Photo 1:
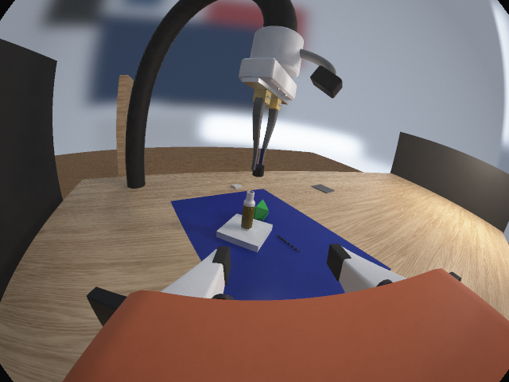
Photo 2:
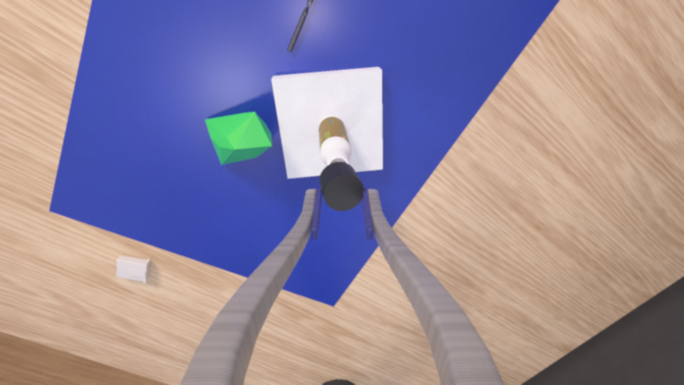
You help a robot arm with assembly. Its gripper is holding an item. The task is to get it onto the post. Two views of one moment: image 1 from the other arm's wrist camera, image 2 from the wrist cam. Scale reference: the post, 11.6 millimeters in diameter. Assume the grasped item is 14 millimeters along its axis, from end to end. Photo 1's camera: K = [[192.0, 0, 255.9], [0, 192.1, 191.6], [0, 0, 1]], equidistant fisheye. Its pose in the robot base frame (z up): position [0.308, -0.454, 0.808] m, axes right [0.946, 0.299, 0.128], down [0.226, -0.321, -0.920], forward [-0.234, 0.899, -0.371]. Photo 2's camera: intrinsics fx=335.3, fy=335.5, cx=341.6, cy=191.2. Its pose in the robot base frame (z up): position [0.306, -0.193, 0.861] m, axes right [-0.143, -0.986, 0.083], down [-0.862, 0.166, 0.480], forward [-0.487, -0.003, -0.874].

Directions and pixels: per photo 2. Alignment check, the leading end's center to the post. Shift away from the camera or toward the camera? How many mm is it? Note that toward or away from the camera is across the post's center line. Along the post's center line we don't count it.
Away, 7.2 mm
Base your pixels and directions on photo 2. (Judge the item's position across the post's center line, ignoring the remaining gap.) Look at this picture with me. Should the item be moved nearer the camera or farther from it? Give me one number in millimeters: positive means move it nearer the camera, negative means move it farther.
-7.2 mm
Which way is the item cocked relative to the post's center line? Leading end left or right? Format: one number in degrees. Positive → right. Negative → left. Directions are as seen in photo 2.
-7.1
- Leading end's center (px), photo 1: (257, 174)
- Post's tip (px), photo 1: (250, 192)
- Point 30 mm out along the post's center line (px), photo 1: (253, 173)
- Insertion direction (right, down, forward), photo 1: [-0.13, 0.92, 0.37]
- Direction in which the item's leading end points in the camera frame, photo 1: [-0.08, 0.88, 0.47]
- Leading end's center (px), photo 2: (337, 179)
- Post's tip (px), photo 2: (338, 166)
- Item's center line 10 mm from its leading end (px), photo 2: (342, 189)
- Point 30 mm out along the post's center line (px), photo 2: (343, 193)
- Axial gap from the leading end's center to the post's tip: 28.7 mm
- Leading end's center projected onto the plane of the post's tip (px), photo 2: (333, 154)
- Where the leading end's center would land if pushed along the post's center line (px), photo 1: (255, 192)
